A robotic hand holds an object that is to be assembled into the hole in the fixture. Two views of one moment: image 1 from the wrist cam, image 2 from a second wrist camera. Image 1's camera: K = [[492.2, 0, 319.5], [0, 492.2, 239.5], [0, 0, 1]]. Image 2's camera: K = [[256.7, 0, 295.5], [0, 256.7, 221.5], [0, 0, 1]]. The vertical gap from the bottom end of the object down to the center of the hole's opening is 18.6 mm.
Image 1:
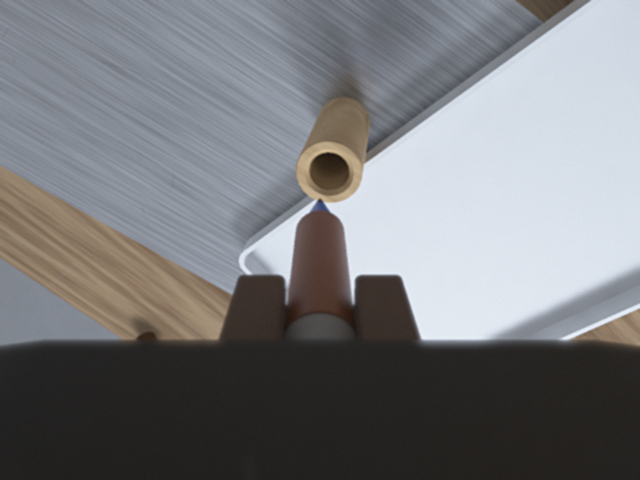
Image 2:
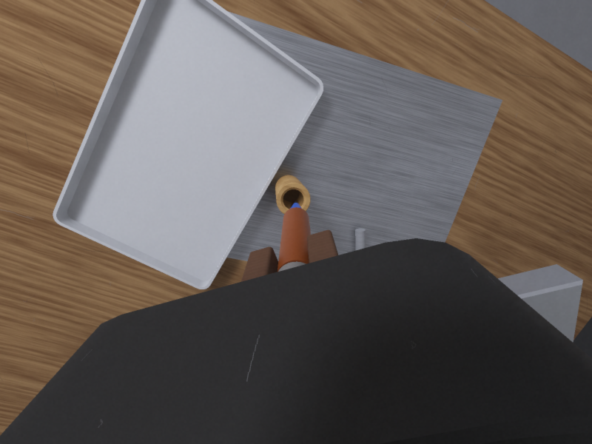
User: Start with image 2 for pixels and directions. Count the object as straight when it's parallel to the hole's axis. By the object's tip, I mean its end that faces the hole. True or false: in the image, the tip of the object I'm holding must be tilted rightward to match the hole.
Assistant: False
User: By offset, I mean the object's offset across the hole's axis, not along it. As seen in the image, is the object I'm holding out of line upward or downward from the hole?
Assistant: upward
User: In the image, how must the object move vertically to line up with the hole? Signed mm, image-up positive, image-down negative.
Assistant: -2 mm
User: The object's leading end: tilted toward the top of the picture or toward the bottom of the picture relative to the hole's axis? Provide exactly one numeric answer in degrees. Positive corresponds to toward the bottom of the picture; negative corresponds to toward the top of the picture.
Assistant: -9
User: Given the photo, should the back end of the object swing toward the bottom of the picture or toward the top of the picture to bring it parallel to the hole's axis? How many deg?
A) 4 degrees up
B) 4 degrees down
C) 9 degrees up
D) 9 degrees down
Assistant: C
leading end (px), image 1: (319, 200)
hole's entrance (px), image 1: (328, 173)
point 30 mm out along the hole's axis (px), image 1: (317, 210)
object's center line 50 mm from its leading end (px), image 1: (319, 270)
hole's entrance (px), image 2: (293, 200)
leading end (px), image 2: (296, 202)
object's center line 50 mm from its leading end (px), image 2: (296, 238)
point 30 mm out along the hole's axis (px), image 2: (297, 209)
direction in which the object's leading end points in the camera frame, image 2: [0.00, -0.41, 0.91]
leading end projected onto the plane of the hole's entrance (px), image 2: (293, 197)
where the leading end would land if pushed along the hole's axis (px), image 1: (326, 178)
